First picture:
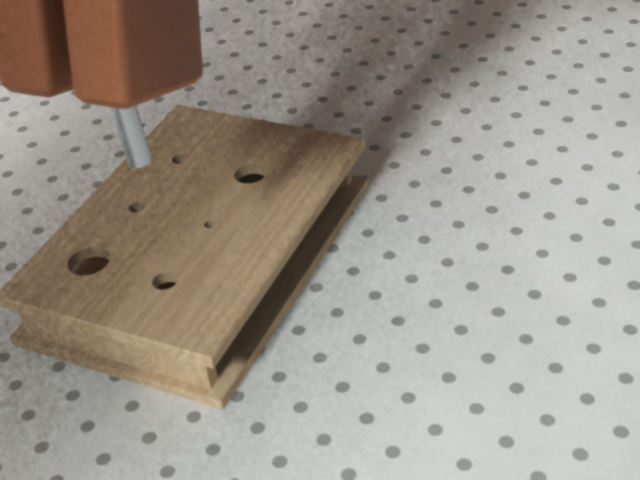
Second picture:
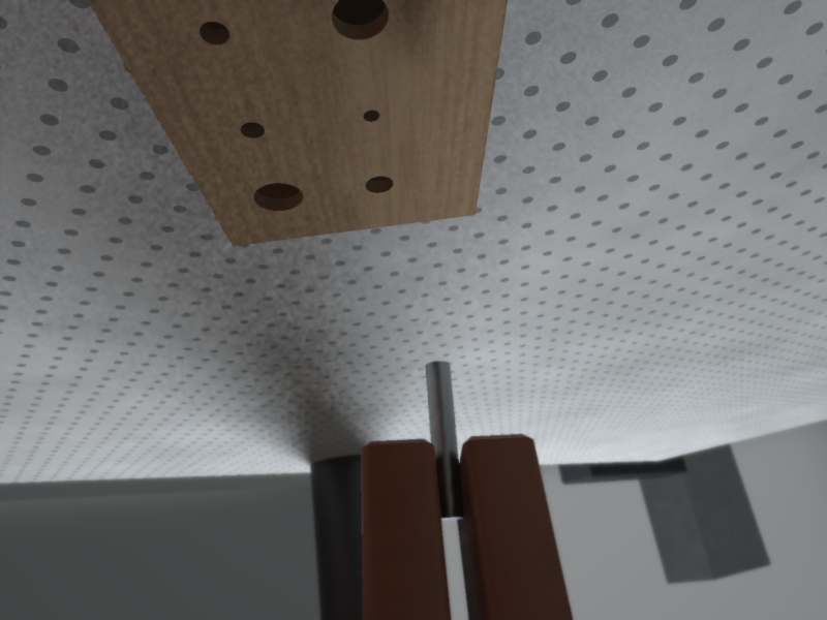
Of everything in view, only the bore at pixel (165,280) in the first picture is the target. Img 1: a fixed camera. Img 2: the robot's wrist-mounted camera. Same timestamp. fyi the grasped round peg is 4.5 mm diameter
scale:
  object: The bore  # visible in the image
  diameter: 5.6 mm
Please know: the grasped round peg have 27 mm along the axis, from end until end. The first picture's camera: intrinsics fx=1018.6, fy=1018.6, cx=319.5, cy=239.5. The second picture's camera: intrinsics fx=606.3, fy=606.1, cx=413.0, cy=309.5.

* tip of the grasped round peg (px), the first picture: (139, 161)
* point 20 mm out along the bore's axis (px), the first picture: (146, 208)
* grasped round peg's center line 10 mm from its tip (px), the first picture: (125, 114)
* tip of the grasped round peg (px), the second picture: (437, 365)
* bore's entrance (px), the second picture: (379, 184)
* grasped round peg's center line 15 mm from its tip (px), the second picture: (444, 447)
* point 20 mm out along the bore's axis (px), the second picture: (392, 274)
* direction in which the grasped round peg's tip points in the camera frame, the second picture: [-0.06, -0.91, 0.42]
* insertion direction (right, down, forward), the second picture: [-0.14, -0.91, 0.39]
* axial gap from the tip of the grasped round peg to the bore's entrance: 0.0369 m
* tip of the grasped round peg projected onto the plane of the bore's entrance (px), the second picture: (410, 196)
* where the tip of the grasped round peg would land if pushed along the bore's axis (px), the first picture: (176, 303)

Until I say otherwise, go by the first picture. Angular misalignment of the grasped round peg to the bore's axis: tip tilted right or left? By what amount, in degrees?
2° right

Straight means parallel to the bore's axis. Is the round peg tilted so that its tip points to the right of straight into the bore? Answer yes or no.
yes

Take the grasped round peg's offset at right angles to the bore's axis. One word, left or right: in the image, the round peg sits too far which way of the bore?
right

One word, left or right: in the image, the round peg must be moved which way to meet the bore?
left

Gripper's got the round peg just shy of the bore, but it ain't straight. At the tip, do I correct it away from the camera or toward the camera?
Away

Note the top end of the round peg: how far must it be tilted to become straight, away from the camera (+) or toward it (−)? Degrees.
-4°

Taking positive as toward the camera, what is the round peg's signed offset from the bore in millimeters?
+8.0 mm

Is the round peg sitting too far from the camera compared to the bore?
No

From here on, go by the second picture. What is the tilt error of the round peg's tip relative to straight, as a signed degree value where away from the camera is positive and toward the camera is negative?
+2°
